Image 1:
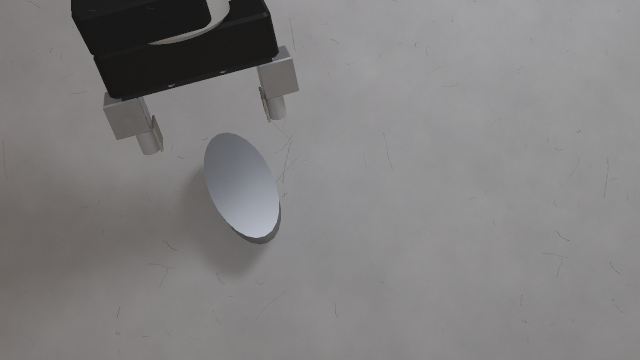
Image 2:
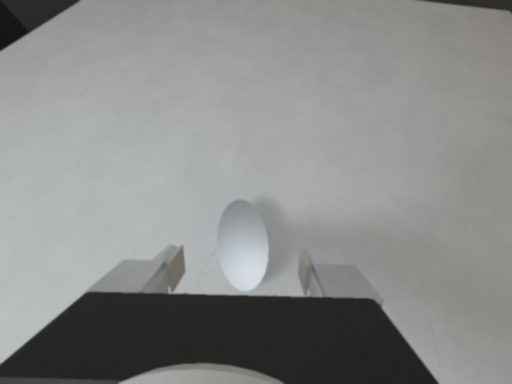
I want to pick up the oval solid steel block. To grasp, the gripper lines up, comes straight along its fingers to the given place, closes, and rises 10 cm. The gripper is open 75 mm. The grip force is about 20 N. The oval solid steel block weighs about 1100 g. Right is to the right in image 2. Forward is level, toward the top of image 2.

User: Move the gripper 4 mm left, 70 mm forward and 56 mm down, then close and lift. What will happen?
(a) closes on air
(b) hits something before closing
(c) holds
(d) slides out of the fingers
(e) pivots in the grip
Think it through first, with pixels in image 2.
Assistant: Open fingertips: (209, 197) and (278, 198)
Their height above the table: 45 mm
Way in: clear.
Between the pads: nothing. They close 3 mm short of it.
Answer: a
